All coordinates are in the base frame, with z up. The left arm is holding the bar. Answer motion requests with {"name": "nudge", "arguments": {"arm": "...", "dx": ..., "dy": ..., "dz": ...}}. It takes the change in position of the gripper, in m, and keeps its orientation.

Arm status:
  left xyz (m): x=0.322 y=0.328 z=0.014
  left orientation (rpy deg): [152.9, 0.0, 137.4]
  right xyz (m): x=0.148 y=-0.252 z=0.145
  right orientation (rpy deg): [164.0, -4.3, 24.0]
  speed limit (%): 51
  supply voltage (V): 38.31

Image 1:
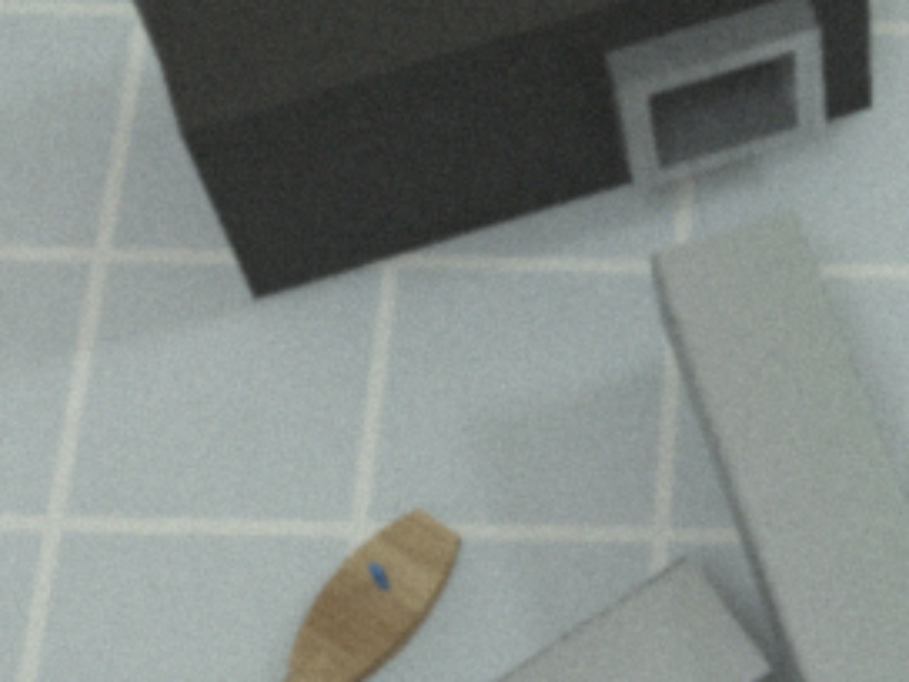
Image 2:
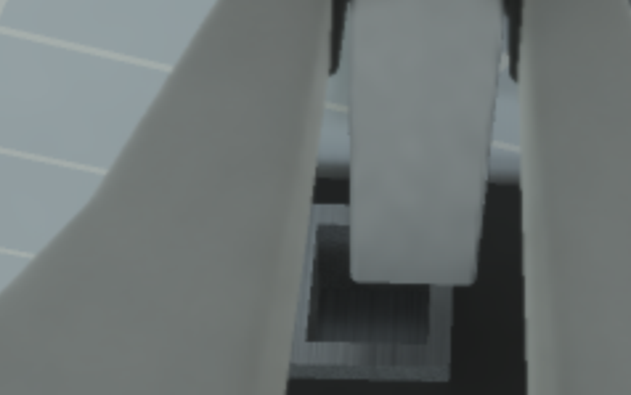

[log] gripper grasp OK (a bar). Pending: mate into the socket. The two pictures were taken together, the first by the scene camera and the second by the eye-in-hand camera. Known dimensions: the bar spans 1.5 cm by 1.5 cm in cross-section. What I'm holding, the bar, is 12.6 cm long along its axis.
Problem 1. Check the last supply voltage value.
38.31 V
